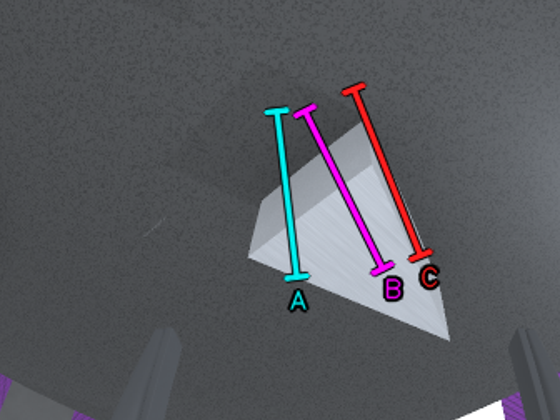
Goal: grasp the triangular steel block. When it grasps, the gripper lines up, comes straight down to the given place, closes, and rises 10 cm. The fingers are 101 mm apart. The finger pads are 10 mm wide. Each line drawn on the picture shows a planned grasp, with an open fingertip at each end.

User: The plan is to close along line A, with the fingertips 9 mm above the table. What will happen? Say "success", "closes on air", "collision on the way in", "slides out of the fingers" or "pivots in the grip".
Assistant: slides out of the fingers
